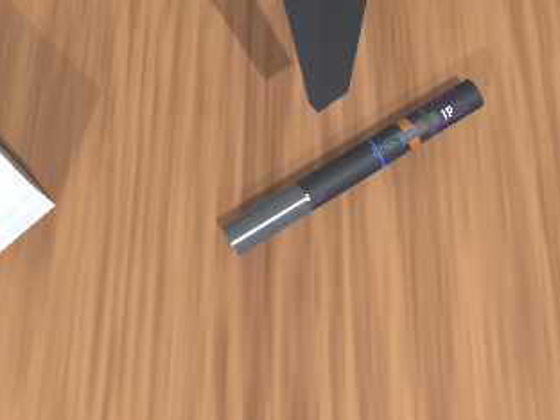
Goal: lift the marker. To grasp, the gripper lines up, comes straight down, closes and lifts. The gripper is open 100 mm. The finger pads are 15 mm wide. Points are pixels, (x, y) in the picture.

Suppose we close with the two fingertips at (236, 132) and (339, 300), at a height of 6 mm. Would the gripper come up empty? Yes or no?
No
